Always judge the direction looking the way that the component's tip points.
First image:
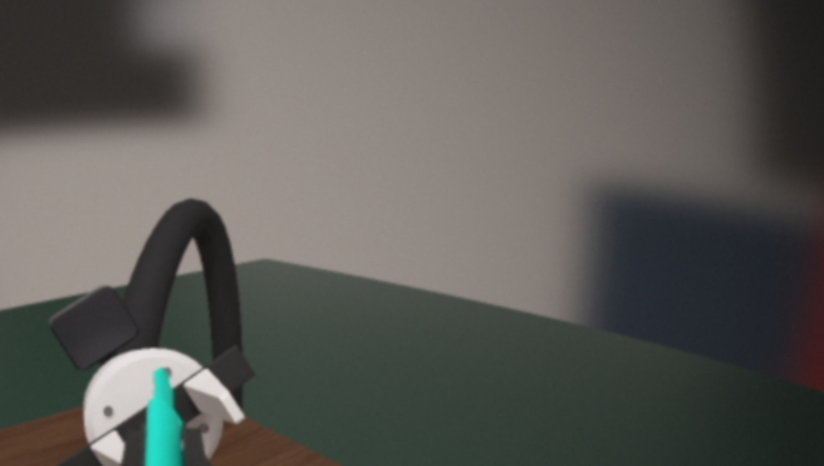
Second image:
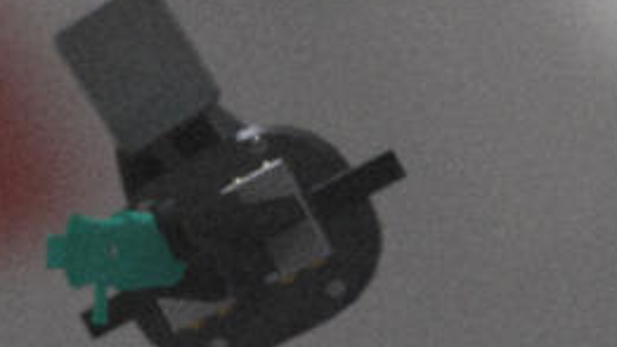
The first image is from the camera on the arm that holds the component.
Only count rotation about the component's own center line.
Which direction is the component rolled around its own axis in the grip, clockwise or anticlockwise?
anticlockwise
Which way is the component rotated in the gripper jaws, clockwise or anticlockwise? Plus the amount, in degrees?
anticlockwise, 29°
